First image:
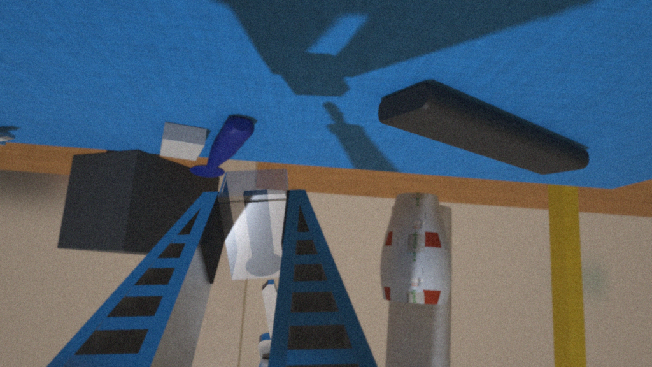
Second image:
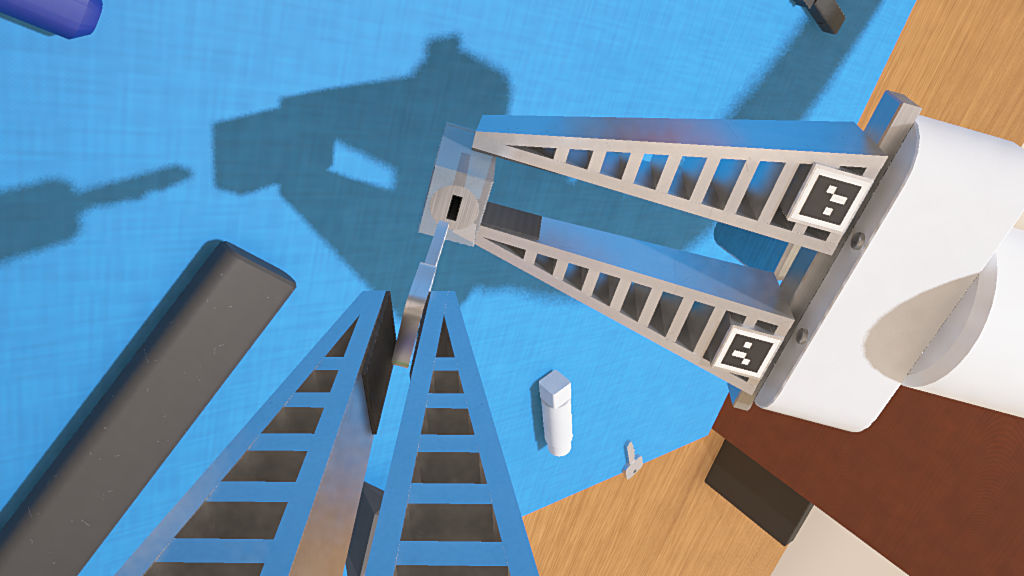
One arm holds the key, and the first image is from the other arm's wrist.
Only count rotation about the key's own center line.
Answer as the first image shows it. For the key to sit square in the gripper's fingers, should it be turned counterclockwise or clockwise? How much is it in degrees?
Clockwise, 16°

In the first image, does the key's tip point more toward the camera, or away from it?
Toward

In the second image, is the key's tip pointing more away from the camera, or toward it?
Away

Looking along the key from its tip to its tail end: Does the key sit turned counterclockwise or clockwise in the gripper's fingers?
Counterclockwise
